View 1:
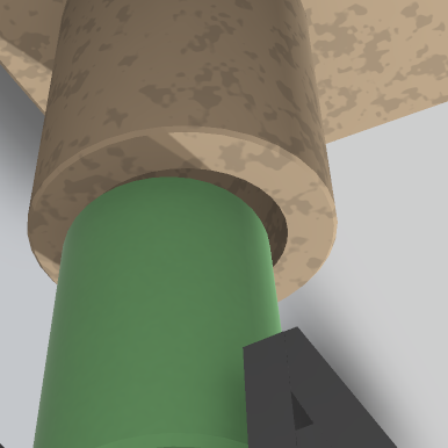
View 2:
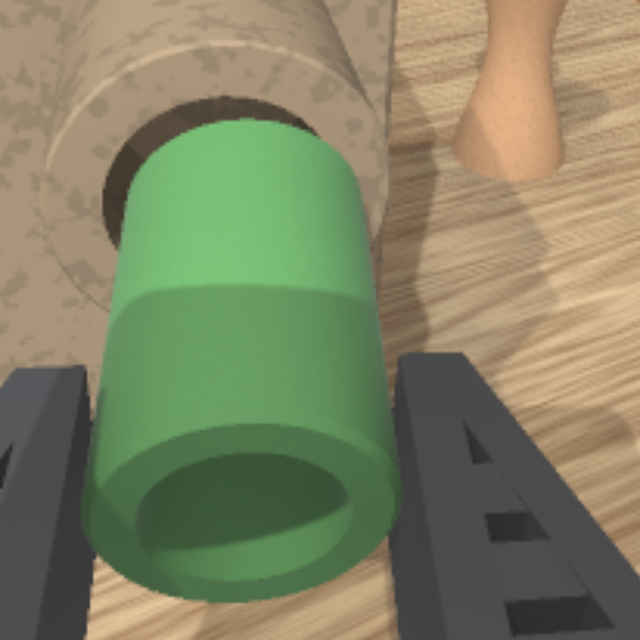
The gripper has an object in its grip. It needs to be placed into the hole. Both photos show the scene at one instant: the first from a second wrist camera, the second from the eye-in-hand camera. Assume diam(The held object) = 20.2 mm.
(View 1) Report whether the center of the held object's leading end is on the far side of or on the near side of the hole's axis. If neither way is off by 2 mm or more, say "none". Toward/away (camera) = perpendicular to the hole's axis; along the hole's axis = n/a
none

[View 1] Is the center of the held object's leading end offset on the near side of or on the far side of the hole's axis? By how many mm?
far side, 0.7 mm

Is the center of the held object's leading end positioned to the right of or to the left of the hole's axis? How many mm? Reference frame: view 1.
left, 1.7 mm

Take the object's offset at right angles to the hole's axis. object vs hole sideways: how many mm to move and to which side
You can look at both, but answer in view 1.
1.7 mm, right

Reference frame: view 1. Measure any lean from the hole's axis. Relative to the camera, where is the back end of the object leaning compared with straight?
Toward the camera

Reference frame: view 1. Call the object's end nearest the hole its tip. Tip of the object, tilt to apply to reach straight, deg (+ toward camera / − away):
10°
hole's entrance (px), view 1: (185, 239)
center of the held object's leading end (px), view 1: (167, 259)
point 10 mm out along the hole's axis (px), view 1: (184, 324)
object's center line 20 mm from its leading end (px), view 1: (167, 428)
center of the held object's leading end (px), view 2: (246, 212)
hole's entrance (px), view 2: (223, 200)
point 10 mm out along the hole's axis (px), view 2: (233, 267)
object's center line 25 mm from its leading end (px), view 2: (245, 465)
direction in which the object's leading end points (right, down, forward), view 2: [-0.12, -0.55, 0.83]
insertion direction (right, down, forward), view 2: [-0.22, -0.41, 0.88]
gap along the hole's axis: 2.0 mm
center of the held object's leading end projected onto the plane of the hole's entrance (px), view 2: (244, 200)
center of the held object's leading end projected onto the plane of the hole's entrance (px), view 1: (168, 243)
